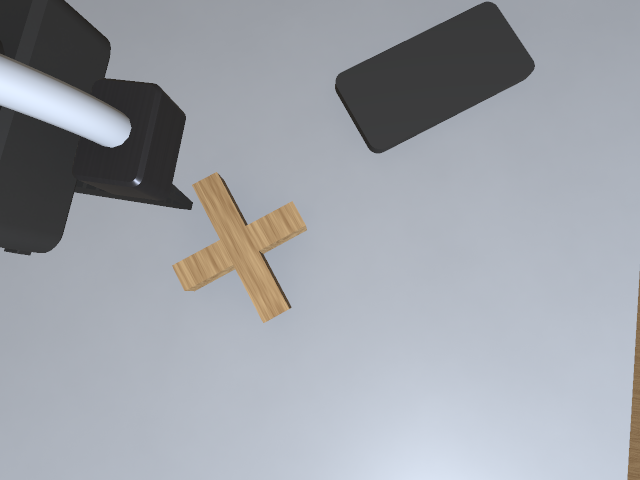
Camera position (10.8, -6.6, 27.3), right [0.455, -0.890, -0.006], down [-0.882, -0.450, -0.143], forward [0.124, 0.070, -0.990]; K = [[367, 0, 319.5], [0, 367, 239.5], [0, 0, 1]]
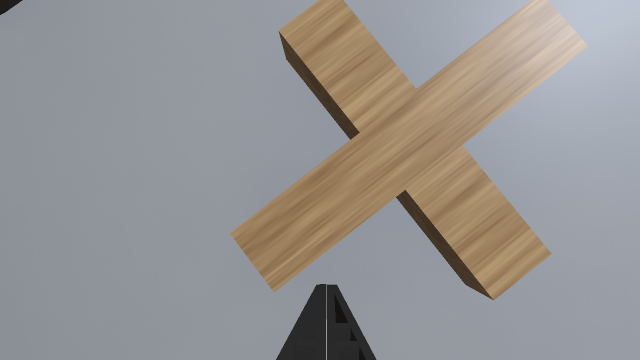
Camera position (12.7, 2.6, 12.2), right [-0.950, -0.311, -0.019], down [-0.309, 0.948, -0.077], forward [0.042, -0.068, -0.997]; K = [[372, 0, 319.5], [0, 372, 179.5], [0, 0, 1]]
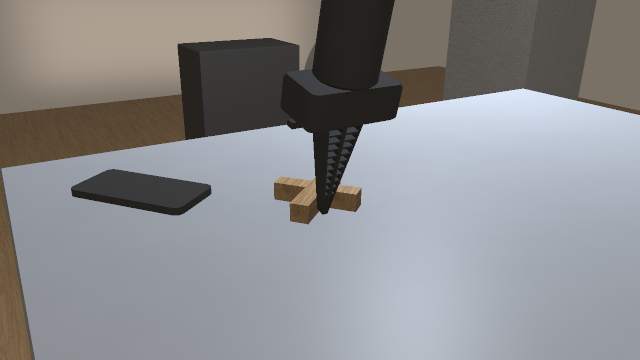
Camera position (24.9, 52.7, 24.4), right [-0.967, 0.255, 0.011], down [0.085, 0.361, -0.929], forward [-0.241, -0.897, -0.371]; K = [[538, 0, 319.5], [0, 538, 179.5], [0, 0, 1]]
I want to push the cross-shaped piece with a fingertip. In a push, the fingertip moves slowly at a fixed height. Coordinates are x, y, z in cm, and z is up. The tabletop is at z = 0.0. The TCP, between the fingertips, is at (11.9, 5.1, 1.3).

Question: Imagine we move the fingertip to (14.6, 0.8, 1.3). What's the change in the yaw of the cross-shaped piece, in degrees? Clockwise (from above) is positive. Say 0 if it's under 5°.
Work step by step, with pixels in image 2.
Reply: The push goes from (326, 301) to (283, 132).
In image 2, it goes mostly up.
The center of mass is at (403, 145).
The push's line passes left of the center of mass.
Pushing up, left of the center of mass, turns it clockwise.
Answer: 37

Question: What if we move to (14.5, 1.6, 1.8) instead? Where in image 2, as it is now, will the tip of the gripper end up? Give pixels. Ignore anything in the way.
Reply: (276, 155)
